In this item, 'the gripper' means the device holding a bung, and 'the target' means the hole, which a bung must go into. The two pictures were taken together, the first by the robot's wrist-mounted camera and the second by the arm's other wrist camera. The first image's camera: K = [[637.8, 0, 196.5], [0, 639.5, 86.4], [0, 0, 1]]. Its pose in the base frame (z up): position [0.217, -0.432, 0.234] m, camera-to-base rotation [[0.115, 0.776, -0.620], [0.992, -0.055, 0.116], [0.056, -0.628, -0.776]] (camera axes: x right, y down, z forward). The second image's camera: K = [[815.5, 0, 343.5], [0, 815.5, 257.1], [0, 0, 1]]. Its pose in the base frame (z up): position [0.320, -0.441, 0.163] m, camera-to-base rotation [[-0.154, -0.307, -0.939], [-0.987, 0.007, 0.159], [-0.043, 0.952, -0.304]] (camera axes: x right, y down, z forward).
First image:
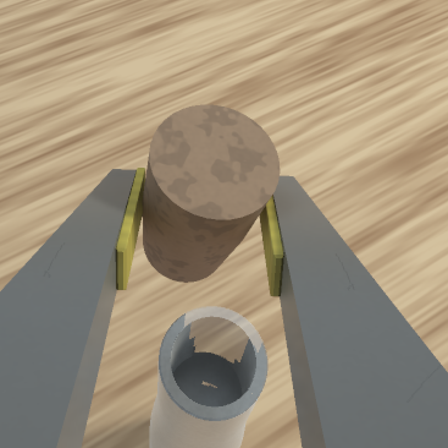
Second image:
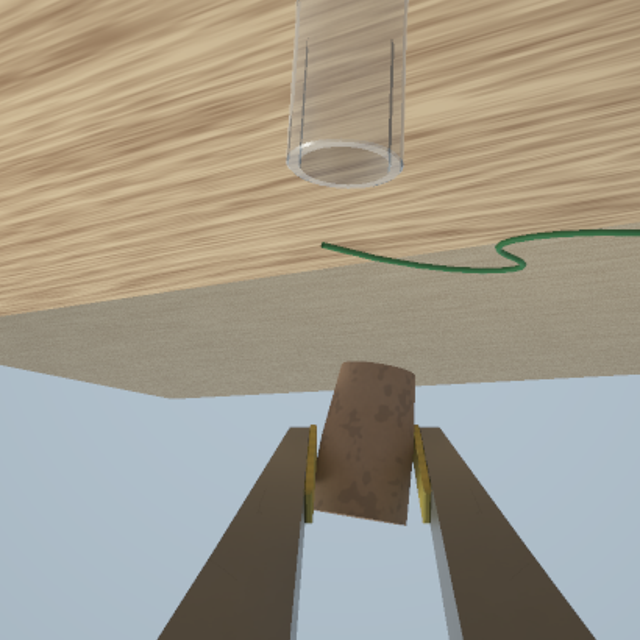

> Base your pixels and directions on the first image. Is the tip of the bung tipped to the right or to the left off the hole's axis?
left
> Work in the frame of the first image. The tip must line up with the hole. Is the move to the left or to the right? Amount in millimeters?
right, 8.6 mm
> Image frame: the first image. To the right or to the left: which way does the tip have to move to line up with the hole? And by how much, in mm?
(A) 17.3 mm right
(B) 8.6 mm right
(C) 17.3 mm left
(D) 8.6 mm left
B
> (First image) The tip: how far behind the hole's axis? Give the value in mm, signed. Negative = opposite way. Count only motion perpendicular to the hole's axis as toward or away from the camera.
6.5
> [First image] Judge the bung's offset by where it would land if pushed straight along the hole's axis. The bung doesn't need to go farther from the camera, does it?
No, it doesn't.
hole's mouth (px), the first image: (213, 359)
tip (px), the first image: (184, 241)
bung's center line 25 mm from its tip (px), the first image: (214, 162)
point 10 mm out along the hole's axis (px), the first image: (217, 344)
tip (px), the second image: (378, 370)
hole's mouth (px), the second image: (344, 166)
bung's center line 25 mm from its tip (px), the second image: (357, 511)
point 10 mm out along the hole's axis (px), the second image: (342, 216)
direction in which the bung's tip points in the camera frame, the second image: [0.16, -0.94, 0.31]
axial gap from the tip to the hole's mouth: 37.0 mm
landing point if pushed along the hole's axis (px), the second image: (383, 183)
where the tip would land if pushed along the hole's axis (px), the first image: (177, 319)
